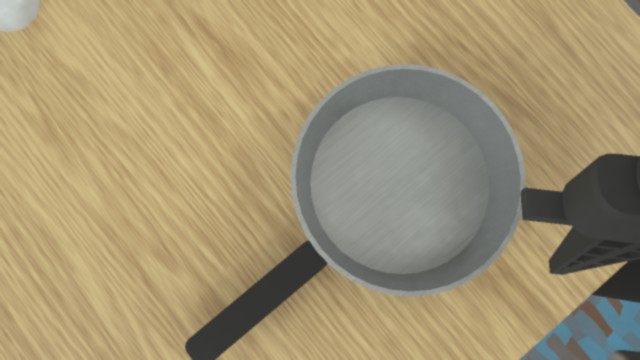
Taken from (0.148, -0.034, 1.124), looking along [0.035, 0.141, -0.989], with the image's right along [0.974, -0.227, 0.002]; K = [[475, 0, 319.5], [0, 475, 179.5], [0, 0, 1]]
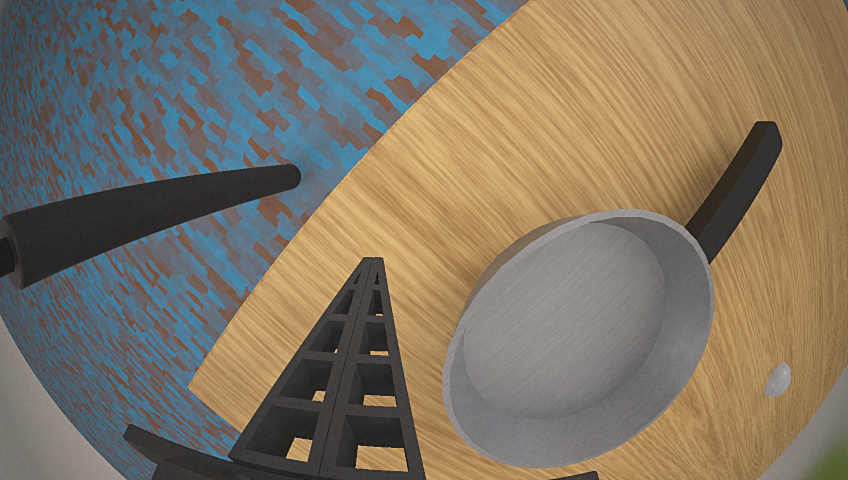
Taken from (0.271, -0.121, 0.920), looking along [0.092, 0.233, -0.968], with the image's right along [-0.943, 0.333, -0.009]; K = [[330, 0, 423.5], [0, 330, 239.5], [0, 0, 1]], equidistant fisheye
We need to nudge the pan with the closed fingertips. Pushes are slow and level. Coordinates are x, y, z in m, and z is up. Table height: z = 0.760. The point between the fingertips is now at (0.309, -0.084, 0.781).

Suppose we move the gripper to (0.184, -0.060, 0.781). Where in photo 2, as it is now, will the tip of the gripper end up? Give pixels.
(633, 227)

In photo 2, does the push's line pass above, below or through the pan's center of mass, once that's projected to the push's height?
Above it

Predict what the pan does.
It slides, and turns clockwise by about 40° (seen from above).

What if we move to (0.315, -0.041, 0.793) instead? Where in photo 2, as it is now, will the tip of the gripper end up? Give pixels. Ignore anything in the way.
(393, 360)

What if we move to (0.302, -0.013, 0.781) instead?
(439, 380)

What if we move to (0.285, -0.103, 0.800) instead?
(407, 216)
